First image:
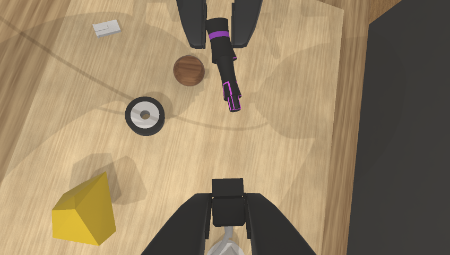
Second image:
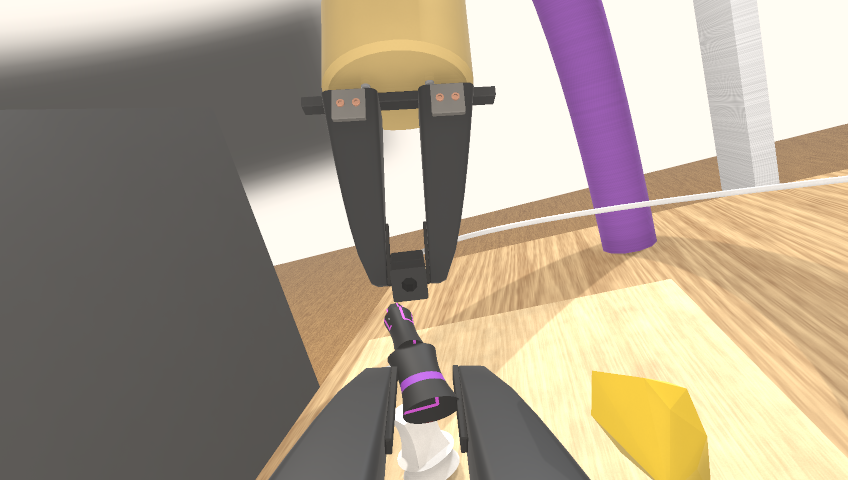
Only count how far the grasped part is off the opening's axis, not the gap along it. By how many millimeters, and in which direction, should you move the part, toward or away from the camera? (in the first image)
7.6 mm away from the camera
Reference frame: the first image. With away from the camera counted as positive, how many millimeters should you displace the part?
7.6 mm
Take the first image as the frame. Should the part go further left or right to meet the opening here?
left
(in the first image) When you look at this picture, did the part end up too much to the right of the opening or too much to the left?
right
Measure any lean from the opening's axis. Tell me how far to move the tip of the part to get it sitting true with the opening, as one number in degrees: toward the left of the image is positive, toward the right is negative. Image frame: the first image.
9°
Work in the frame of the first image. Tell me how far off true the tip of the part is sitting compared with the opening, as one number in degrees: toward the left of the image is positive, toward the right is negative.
-9°
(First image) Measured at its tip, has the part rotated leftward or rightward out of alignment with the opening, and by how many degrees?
Rightward, 9°
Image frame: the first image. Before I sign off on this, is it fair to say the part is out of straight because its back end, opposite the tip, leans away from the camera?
No
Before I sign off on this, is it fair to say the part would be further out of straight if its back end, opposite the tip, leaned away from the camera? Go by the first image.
No
